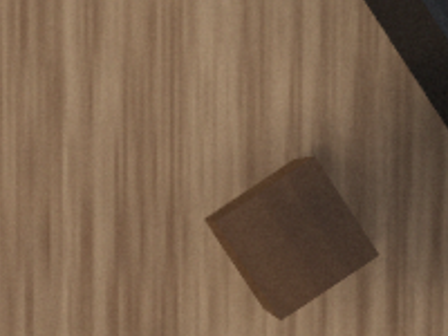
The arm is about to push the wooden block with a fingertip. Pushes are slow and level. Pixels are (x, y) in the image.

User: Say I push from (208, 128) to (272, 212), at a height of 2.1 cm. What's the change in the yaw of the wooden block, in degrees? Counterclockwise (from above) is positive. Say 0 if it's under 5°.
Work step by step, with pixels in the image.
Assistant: In the image, it goes mostly down.
The center of mass is at (287, 236). Projected to the push's height, it's at (291, 237).
The push's line passes through the center of mass.
Pushing down, through the center of mass, slides it with almost no turn.
Answer: 0
